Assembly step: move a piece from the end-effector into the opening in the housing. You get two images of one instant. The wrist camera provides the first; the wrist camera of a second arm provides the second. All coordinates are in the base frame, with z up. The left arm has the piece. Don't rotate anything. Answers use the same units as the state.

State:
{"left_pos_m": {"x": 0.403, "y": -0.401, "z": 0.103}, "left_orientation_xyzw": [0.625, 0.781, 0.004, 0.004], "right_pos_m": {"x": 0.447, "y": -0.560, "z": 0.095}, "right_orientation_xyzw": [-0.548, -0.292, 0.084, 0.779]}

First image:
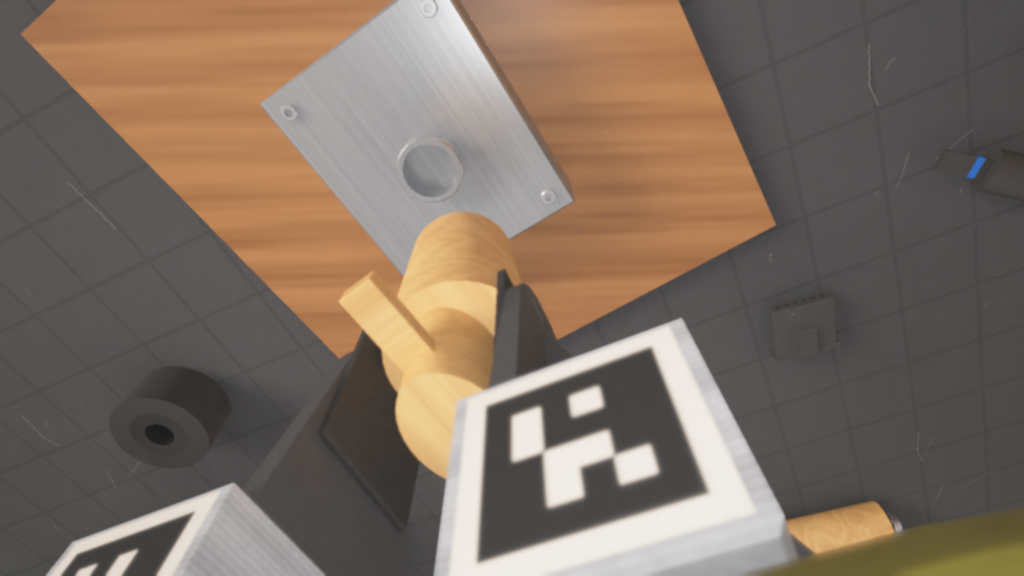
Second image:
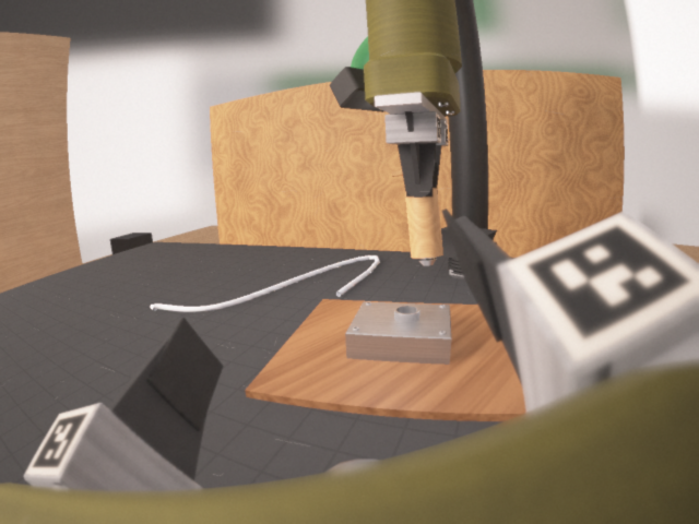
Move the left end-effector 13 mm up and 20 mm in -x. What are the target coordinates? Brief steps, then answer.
Now at {"x": 0.403, "y": -0.401, "z": 0.103}
Move by {"x": -0.020, "y": 0.000, "z": 0.013}
x: 0.403 - 0.020 = 0.383
y: -0.401 + 0.000 = -0.401
z: 0.103 + 0.013 = 0.116
So: {"x": 0.383, "y": -0.401, "z": 0.116}
